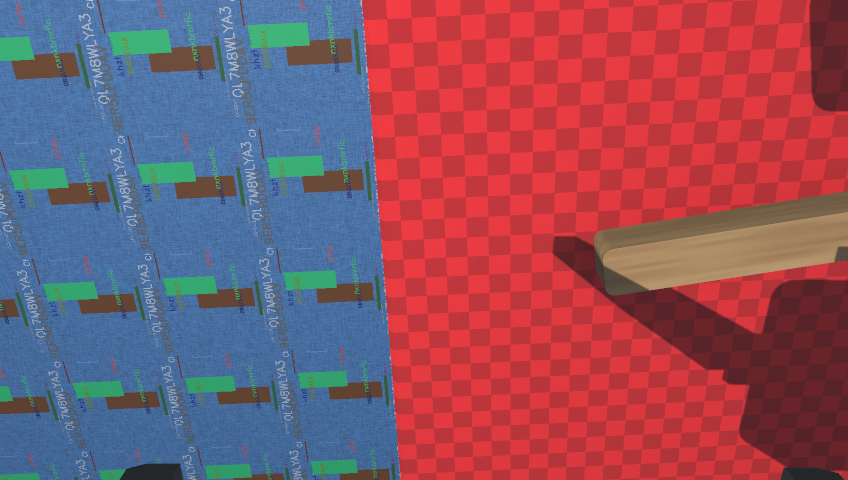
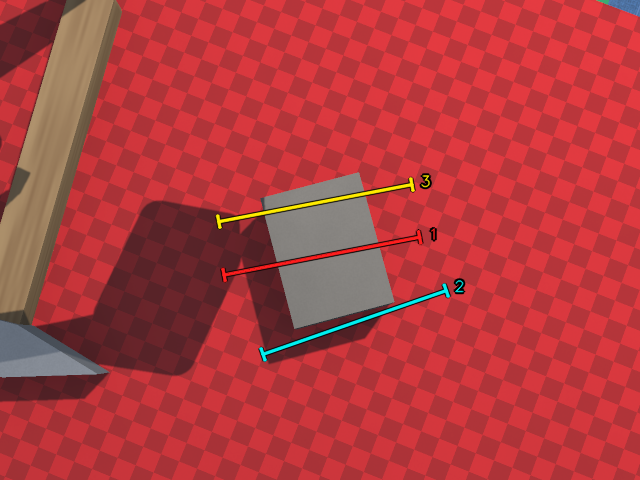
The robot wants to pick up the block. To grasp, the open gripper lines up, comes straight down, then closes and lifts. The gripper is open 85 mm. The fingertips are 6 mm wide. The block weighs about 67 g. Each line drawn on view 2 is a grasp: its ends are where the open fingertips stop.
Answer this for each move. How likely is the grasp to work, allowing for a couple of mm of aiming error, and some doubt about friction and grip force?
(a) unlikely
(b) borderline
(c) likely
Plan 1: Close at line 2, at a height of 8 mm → a
